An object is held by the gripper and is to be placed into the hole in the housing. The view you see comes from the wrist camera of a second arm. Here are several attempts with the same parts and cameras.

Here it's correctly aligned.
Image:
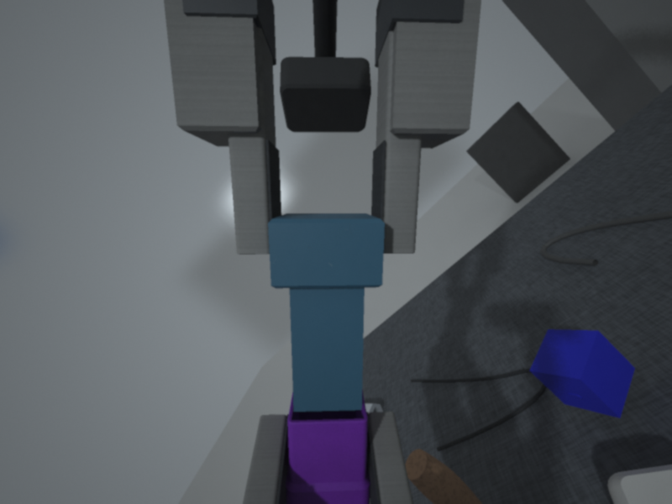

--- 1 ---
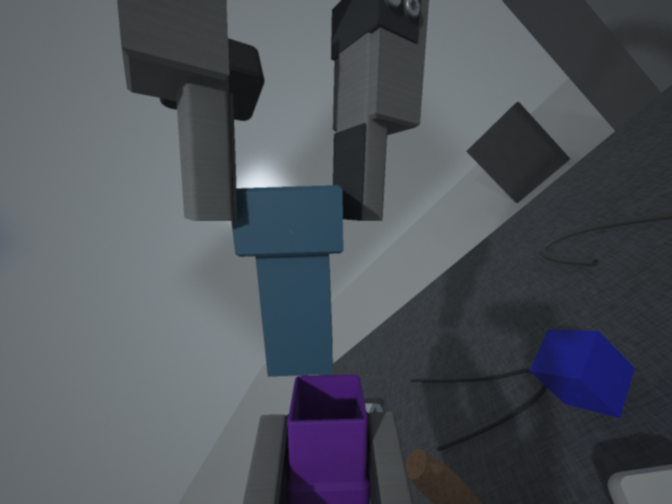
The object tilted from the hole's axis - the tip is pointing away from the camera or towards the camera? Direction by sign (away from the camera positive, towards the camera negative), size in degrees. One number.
+2
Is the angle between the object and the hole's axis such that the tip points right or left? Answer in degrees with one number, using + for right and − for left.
+2
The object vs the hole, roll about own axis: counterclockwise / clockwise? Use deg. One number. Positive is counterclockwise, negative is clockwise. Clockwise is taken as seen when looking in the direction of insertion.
-1
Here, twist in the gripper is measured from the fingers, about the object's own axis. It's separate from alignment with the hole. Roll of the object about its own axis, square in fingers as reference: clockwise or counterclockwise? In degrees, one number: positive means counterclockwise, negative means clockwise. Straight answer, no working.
-32

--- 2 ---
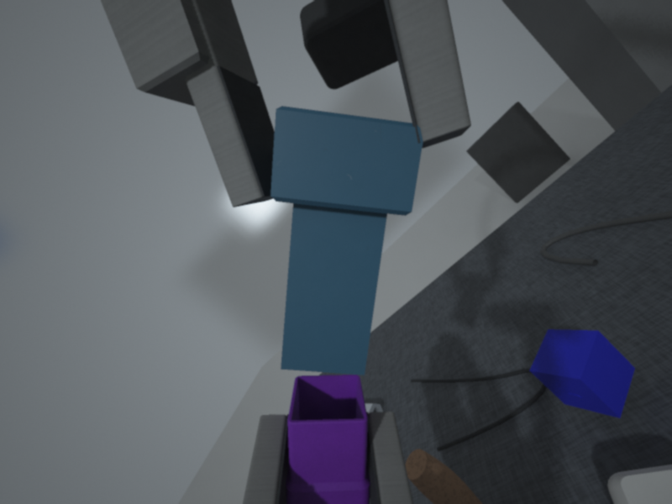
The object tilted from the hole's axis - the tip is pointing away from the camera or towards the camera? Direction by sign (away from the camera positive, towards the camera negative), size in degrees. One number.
0
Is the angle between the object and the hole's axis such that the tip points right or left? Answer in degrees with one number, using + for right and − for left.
-6
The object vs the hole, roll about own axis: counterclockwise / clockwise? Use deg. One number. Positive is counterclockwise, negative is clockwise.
0
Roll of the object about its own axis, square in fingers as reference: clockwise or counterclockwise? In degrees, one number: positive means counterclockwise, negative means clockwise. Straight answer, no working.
+21

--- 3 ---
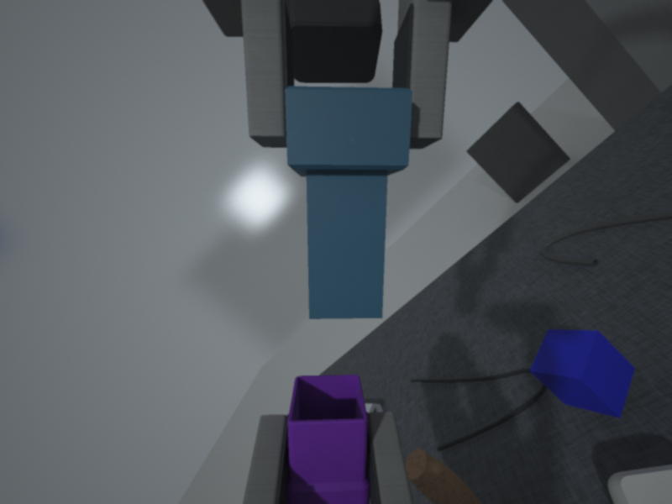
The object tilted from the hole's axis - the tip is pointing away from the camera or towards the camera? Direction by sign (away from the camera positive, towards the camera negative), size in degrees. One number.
0
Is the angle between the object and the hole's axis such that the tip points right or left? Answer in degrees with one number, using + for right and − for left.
0
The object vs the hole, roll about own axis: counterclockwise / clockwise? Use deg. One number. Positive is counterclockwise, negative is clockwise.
0
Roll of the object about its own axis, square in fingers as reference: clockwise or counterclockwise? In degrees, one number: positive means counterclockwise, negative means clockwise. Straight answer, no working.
0

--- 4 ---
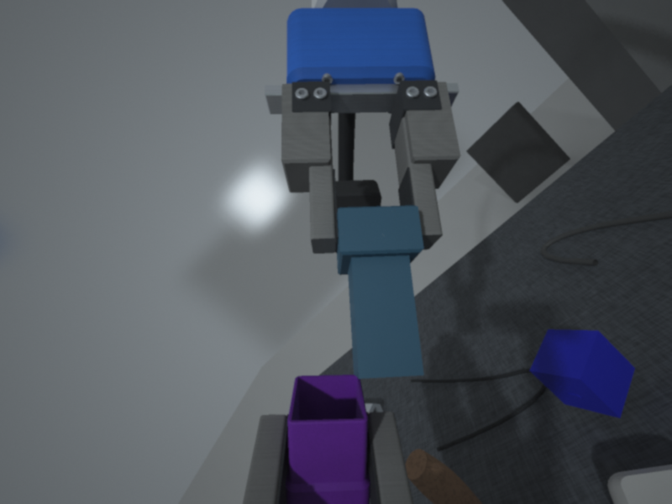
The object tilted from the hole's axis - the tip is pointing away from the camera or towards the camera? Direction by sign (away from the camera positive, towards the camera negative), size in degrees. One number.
-29
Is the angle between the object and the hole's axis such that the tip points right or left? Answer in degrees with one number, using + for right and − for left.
+5
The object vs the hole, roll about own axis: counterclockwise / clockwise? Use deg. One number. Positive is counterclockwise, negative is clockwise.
0
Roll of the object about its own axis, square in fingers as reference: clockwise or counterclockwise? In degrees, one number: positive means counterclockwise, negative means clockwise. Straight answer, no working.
0

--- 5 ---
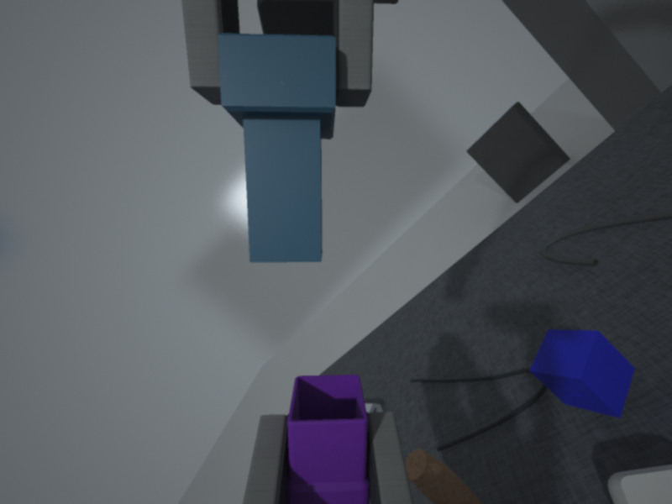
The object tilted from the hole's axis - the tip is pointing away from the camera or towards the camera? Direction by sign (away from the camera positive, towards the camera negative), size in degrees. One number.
-3
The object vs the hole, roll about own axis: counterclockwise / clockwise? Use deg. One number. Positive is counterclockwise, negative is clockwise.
0
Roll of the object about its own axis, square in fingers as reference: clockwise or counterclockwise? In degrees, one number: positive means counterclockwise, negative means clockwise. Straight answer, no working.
0

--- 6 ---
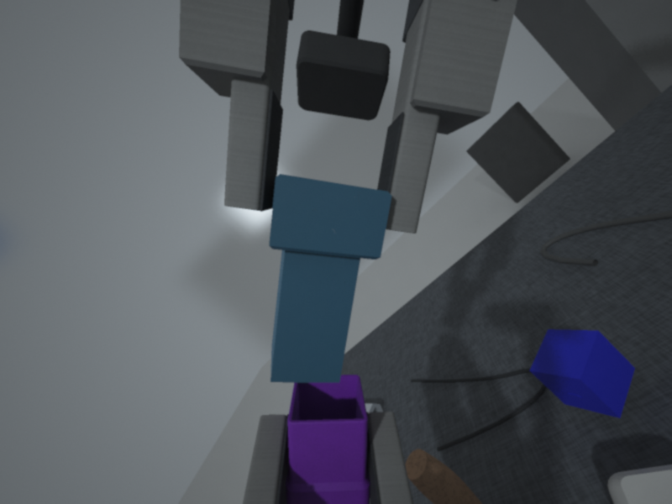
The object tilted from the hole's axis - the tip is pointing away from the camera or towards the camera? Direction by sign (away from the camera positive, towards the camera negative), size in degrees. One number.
+1
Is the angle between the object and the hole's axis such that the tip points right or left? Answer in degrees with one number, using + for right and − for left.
-8
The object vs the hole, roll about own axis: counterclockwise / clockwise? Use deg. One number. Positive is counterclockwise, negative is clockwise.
+9
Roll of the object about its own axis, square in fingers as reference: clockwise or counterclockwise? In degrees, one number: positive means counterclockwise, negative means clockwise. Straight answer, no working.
+9

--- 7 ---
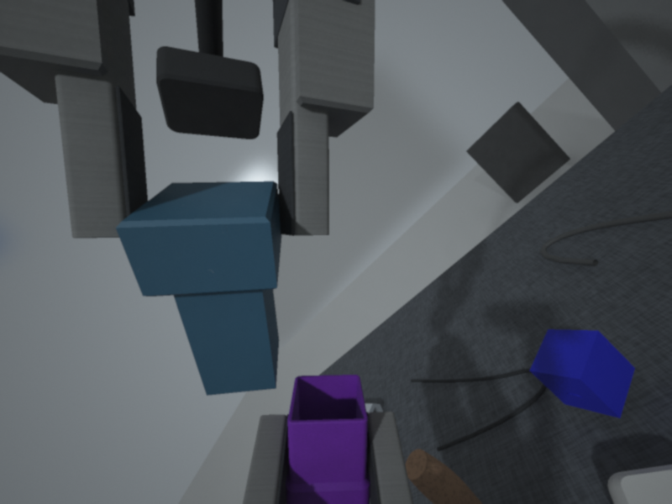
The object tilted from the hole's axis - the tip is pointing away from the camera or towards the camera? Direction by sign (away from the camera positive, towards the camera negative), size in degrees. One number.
+18
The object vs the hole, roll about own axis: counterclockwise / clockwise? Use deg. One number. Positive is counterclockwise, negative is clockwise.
+5
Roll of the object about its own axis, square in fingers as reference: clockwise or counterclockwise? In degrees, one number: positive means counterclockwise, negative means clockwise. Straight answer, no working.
-13
